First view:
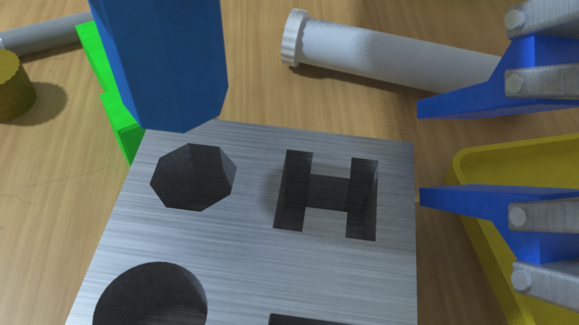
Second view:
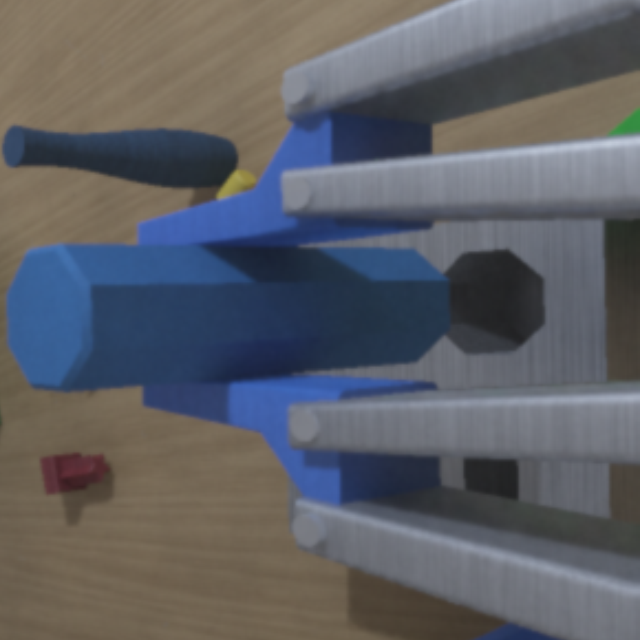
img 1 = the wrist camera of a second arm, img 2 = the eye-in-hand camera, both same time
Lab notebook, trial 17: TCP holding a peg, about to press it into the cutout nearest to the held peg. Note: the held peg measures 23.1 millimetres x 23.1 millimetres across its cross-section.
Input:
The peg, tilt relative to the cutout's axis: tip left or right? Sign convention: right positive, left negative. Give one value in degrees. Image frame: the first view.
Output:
0
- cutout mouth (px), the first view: [194, 175]
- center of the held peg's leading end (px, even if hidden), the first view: [177, 98]
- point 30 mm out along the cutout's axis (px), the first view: [177, 102]
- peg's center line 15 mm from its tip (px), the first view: [166, 48]
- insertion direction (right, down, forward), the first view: [-0.03, 0.61, 0.79]
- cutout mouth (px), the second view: [486, 303]
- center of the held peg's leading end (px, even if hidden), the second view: [396, 306]
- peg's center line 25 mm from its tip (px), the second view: [312, 309]
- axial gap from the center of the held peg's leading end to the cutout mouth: 31 mm
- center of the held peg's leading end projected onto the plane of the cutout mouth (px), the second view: [486, 303]
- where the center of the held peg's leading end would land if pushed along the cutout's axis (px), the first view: [194, 175]
